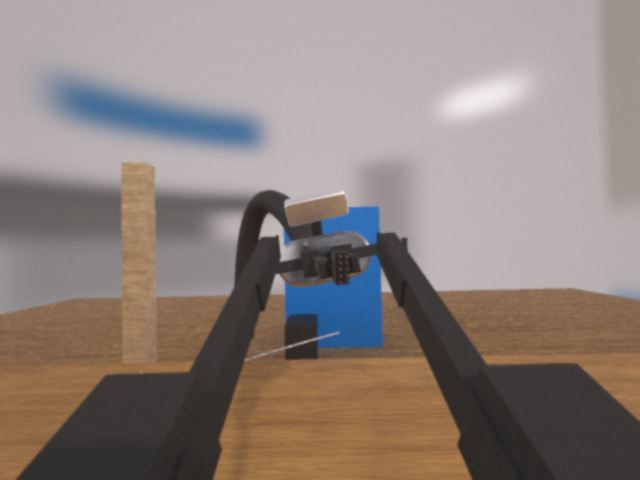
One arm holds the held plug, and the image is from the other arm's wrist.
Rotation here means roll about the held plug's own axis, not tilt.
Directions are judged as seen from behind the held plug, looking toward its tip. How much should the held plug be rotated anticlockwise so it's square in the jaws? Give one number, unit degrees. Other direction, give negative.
-9
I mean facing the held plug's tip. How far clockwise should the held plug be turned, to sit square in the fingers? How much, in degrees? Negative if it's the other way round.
-9
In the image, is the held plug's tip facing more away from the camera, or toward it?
Toward
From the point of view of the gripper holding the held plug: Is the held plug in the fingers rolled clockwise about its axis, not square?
No
